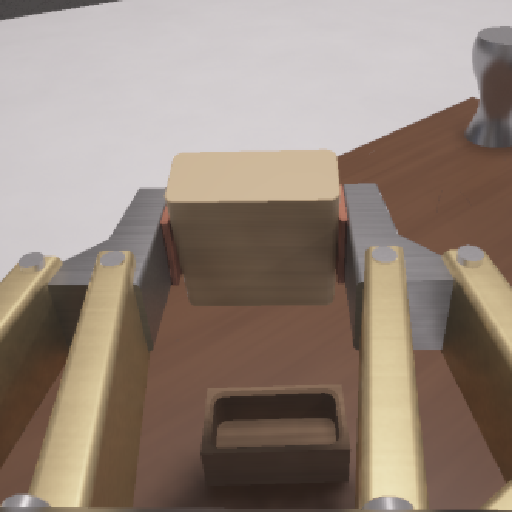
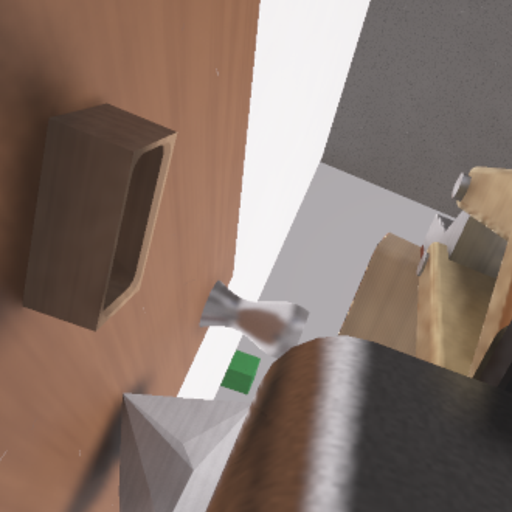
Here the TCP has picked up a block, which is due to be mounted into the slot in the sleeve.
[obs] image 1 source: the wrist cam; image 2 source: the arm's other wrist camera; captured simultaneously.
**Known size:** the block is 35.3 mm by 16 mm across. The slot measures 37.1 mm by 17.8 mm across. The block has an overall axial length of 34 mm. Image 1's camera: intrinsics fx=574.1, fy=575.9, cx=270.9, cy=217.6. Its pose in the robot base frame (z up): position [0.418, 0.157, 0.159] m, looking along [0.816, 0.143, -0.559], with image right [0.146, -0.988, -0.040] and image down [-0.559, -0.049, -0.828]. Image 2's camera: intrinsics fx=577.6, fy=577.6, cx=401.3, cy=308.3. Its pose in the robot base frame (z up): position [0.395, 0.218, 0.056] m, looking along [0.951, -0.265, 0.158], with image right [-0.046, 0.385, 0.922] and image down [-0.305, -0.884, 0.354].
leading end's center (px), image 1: x=261, y=280
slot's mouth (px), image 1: x=274, y=417
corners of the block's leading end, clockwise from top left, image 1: x=195, y=256, x=331, y=255, x=334, y=305, x=187, y=306
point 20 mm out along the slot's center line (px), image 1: x=272, y=370
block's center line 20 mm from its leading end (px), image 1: x=257, y=223
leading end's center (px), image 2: x=355, y=303
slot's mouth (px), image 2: x=137, y=230
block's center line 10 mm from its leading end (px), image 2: x=393, y=321
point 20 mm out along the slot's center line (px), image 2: x=225, y=263
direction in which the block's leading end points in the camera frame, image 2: [-0.90, -0.43, 0.01]
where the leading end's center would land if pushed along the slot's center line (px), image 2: x=142, y=222
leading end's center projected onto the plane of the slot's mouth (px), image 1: x=270, y=411
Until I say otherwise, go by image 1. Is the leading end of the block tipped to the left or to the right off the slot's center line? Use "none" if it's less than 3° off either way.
none
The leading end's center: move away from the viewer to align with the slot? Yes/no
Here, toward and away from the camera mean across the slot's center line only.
no
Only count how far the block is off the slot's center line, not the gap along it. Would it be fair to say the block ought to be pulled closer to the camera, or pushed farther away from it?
pulled
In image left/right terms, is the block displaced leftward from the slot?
Yes
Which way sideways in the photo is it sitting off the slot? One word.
left
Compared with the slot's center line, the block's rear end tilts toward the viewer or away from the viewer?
toward
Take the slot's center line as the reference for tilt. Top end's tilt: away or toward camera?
toward
